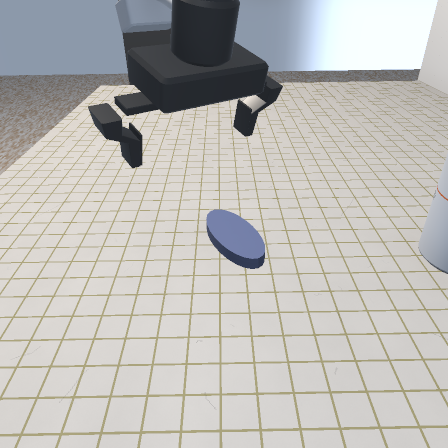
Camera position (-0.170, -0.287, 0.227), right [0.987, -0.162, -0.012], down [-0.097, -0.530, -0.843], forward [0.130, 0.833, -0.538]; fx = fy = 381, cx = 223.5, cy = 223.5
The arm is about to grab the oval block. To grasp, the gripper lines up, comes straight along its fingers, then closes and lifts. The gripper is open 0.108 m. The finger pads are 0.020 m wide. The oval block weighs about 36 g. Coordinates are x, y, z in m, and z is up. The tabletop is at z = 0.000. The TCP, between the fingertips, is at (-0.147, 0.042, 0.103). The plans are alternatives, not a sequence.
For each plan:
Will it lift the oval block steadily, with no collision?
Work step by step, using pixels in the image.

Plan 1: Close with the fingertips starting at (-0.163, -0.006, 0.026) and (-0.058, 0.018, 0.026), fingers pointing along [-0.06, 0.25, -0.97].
Open fingertips: (184, 245) and (288, 219)
Their height above the table: 0.026 m
Way in: clear.
Between the pads: nothing. They close 0.012 m short of it.
Answer: No.

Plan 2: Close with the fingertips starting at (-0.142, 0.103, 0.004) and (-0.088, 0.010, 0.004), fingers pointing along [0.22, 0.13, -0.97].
Open fingertips: (196, 205) and (260, 246)
Their height above the table: 0.004 m
Way in: a finger hits the oval block at (257, 249).
Answer: No.
